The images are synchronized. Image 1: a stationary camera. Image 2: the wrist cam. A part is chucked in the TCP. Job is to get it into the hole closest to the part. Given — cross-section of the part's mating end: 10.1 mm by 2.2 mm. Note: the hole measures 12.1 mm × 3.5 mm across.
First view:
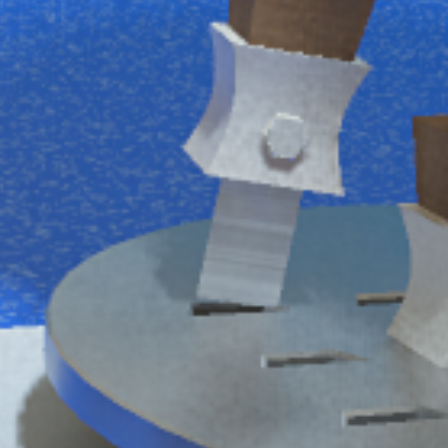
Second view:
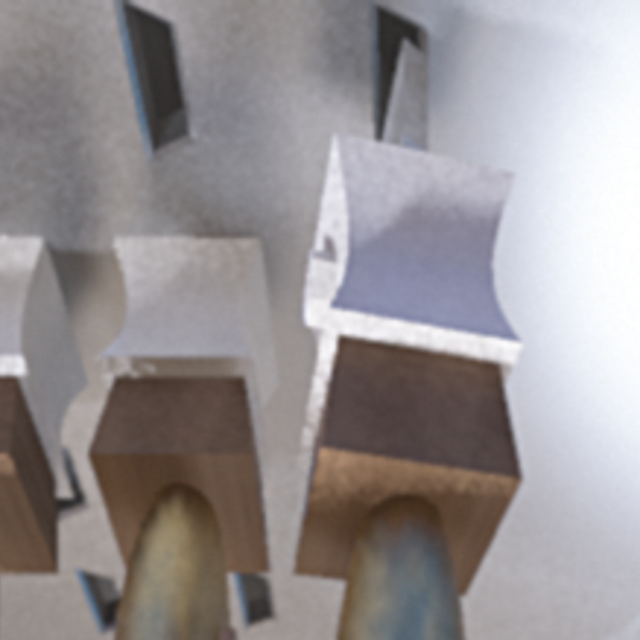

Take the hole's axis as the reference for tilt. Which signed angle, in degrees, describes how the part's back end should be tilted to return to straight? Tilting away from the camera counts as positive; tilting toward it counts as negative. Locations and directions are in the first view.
-2°

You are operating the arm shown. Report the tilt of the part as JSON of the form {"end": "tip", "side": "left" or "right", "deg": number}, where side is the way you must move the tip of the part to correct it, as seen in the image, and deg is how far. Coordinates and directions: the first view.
{"end": "tip", "side": "right", "deg": 7}

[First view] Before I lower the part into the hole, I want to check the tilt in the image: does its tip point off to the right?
No
